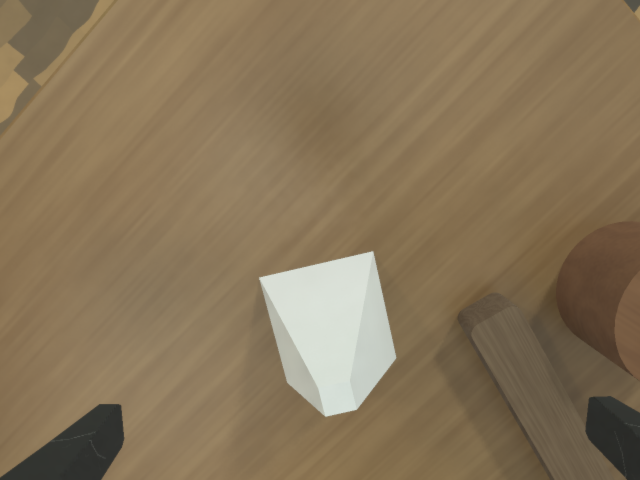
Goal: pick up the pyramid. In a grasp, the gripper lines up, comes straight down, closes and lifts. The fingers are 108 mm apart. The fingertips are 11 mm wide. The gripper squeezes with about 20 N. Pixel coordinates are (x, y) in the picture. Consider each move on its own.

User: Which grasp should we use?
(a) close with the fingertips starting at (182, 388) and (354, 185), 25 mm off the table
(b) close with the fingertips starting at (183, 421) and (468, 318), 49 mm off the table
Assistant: (b)

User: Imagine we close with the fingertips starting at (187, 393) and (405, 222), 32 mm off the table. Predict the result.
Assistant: It slips out as the fingers close.

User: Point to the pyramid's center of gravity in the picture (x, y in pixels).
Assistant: (331, 337)

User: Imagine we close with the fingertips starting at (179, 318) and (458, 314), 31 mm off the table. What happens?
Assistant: It's held firmly, and lifts cleanly.

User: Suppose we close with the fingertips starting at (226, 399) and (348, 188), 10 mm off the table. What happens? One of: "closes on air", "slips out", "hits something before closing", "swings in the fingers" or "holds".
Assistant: slips out

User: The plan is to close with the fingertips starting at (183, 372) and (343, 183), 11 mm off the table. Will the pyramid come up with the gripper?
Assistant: No.

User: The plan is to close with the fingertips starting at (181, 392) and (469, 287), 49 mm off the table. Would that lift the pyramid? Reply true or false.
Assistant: true

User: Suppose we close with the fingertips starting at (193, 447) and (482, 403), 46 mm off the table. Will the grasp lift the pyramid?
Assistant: No

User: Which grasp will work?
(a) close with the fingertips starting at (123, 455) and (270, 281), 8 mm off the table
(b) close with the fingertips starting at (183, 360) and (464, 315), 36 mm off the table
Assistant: (b)

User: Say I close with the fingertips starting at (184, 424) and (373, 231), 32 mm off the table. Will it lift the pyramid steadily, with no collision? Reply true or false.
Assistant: false
